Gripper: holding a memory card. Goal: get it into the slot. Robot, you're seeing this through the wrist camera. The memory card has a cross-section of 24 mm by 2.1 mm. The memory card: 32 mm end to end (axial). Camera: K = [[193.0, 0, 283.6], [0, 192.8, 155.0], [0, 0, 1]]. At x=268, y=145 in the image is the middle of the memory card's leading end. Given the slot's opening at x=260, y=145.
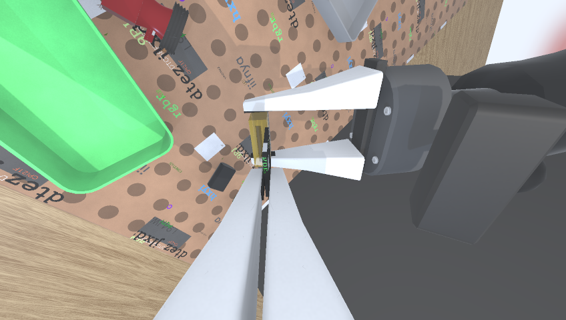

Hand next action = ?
Shift the memory card 4.8 mm left and 0.7 mm to the far side. Then push it straight in.
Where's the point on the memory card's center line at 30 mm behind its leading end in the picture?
x=266, y=175
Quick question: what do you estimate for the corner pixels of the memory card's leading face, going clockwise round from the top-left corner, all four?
x=265, y=127, x=268, y=127, x=271, y=161, x=267, y=162
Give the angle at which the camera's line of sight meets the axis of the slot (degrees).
29°
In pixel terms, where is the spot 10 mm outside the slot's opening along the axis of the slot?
x=259, y=153
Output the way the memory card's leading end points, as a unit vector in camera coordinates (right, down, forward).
[-0.04, -0.52, 0.85]
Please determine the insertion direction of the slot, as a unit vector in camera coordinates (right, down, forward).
[-0.04, -0.52, 0.85]
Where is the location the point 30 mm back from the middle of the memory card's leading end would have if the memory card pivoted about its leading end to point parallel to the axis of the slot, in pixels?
x=266, y=175
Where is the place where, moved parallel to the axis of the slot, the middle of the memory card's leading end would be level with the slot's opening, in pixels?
x=268, y=144
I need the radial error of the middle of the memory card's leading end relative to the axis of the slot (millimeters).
4.8 mm
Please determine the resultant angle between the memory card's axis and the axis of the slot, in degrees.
0°
